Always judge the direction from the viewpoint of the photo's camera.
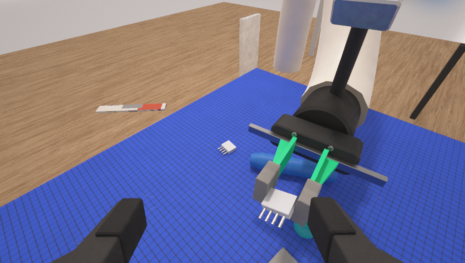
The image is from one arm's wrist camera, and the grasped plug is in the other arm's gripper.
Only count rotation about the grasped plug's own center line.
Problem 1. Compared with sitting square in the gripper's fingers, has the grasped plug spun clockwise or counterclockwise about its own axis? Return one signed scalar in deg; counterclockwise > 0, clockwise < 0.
18
